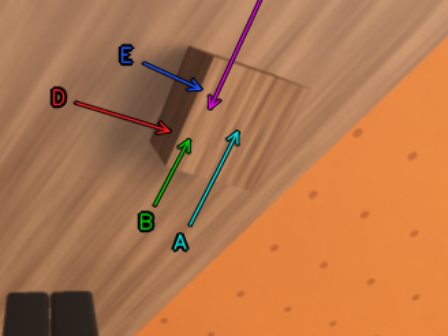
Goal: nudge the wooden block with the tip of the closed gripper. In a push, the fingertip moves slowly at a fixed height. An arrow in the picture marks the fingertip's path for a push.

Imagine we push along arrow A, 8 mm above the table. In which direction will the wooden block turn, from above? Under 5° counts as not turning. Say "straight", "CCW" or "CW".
CCW
